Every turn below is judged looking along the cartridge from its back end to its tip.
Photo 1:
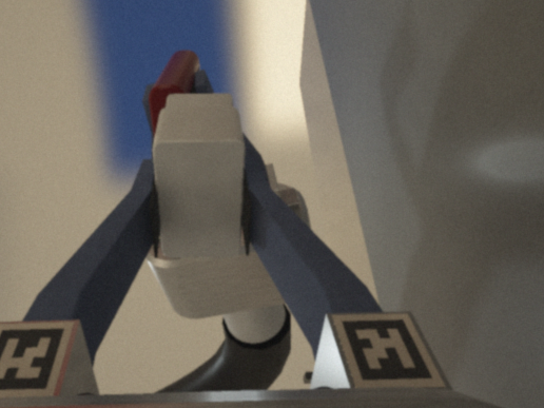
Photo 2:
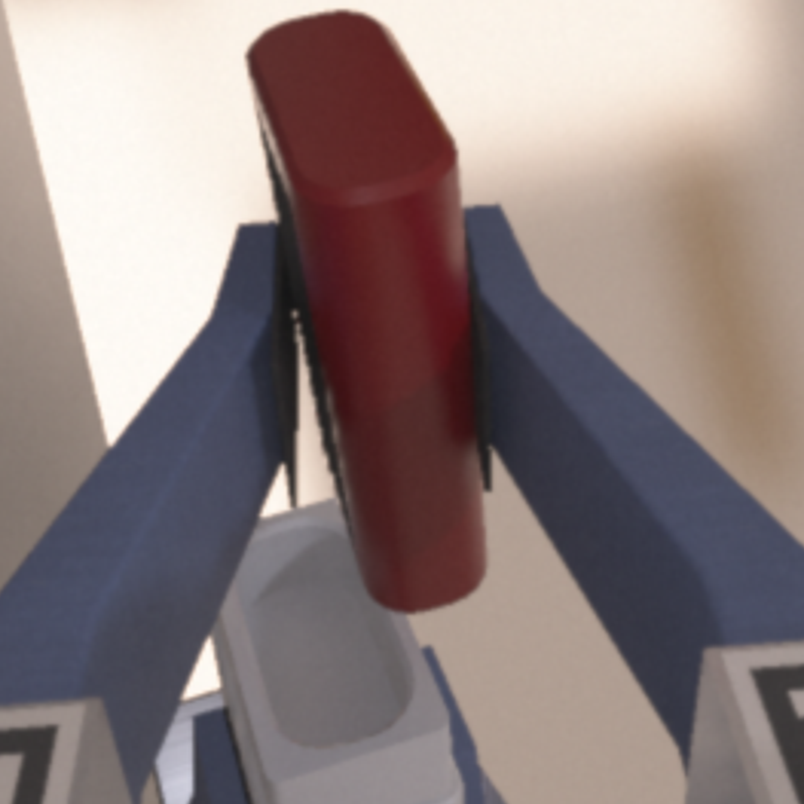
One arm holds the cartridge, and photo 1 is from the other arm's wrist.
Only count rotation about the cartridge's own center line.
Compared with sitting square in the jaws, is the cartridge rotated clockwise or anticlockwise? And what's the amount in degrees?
12 deg anticlockwise
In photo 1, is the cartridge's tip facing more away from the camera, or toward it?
Toward
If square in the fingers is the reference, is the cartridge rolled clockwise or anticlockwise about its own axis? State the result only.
Anticlockwise
